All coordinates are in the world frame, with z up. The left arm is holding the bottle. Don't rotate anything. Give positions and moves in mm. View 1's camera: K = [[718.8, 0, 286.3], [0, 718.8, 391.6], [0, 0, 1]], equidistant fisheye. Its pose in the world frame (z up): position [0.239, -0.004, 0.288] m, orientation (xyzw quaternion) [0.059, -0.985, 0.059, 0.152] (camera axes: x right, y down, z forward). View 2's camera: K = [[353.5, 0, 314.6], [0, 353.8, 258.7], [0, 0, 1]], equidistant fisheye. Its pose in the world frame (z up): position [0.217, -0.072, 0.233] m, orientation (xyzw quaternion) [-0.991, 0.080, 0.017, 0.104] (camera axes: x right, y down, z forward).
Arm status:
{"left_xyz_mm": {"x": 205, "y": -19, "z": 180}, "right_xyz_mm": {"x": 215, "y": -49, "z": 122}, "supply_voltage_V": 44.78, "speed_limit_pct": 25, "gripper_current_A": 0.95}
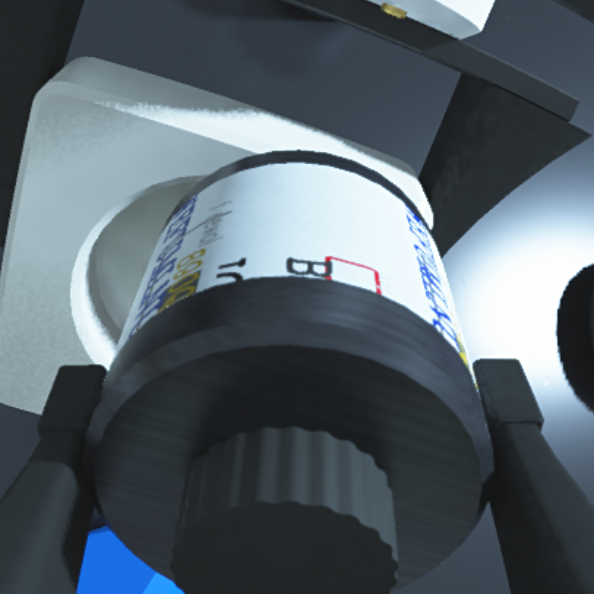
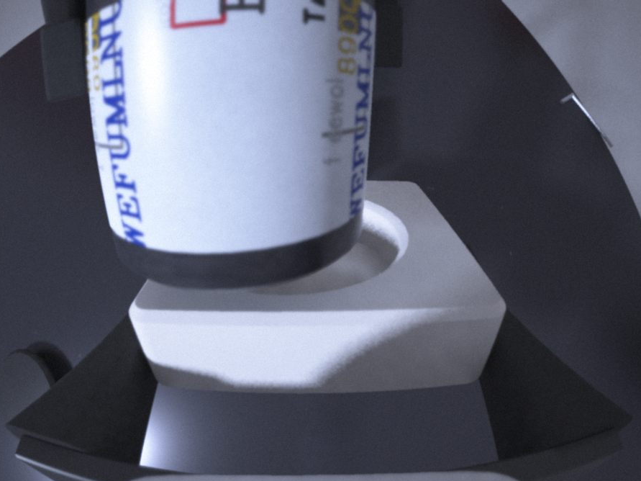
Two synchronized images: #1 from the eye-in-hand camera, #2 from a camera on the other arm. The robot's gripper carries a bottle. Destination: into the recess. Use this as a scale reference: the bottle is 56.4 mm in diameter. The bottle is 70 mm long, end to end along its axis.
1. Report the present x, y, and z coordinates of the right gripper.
{"x": 215, "y": -49, "z": 122}
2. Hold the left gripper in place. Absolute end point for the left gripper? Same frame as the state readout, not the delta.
{"x": 205, "y": -19, "z": 180}
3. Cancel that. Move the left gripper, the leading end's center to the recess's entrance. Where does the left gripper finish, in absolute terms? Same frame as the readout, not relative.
{"x": 217, "y": -15, "z": 159}
